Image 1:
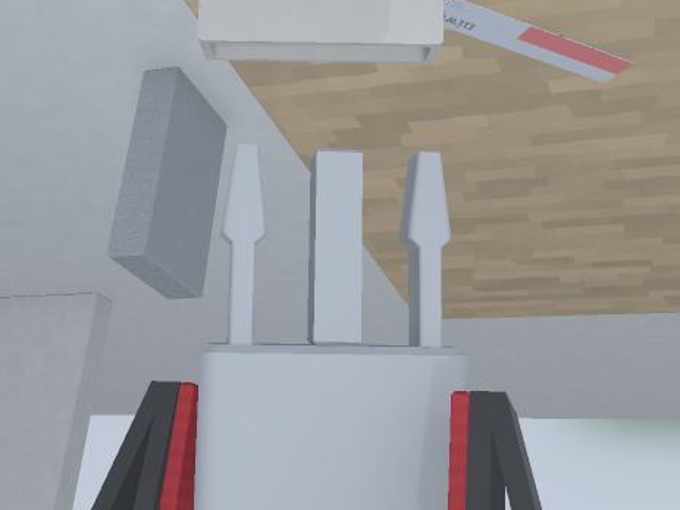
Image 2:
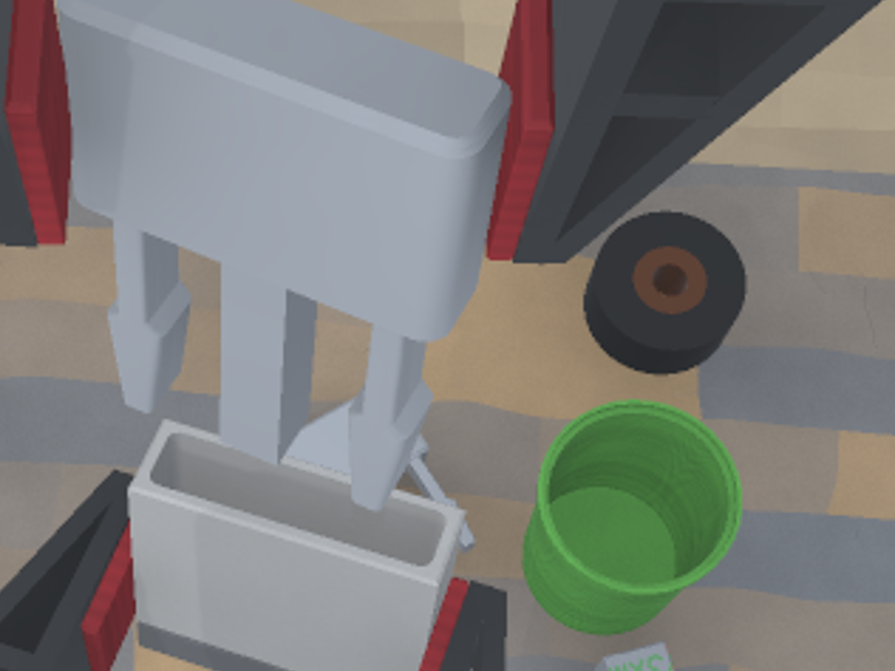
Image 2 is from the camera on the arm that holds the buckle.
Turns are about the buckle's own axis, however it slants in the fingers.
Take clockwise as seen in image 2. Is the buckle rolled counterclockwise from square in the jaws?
No

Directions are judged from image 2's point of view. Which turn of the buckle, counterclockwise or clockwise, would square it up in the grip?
Counterclockwise

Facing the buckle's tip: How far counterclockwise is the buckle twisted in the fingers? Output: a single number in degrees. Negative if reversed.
26

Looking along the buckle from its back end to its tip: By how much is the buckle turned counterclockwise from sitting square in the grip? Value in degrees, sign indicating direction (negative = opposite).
-26
